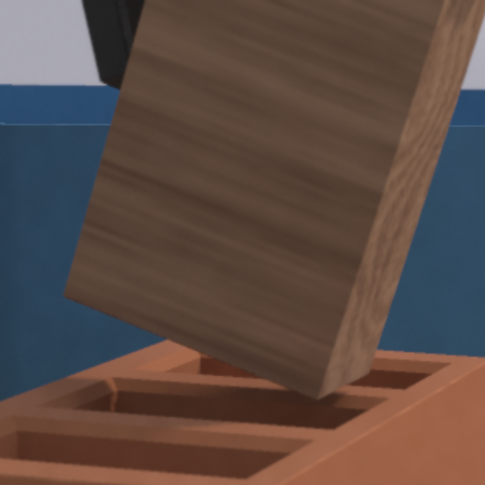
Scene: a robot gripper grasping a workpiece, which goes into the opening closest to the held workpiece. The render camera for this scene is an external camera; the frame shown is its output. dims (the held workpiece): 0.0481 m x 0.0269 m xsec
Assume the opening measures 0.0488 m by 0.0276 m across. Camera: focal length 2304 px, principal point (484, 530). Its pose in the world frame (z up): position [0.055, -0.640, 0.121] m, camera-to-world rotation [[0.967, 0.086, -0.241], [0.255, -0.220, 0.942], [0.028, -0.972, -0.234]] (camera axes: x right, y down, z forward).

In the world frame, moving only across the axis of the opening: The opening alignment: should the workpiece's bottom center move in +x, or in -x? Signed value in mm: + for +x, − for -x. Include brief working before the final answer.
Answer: Move right ≈ -0.3 mm, along [0.93, 0.36, 0.00]
Move away from the camera ≈ -7.3 mm, along [-0.36, 0.93, 0.00]
x: -0.3 × 0.93 + -7.3 × -0.36 = 2.3 mm
So: 2.3
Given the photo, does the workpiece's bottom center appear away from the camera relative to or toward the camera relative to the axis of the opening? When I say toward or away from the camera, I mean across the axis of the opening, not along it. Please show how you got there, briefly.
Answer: Bottom at (218, 336), opening at (216, 402)
Gap along the axis ≈ 10.2 mm
Pushed straight in, it lands at (218, 394)
Its miss has a component of 7.6 px away from the camera
Scale that way ≈ 1.04 px/mm
Offset = 7.6 / 1.04 = 7.3 mm
So: Away
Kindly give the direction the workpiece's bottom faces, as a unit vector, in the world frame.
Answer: [-0.30, 0.01, -0.95]
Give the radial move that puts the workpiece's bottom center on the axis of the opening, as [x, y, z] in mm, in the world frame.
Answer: [2.3, -6.9, 0.0]
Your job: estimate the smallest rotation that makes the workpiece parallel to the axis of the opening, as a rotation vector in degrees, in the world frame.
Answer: [-1, -17, 0]
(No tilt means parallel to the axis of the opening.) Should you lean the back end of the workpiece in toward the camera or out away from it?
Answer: away
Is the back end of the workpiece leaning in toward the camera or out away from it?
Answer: toward
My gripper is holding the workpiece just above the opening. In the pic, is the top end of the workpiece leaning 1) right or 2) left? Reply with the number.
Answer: 1
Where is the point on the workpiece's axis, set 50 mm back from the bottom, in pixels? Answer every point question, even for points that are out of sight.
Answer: (302, 60)
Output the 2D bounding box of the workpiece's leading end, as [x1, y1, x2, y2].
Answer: [62, 277, 368, 401]
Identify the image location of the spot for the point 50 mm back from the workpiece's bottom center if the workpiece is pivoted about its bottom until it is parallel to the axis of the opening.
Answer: (218, 42)
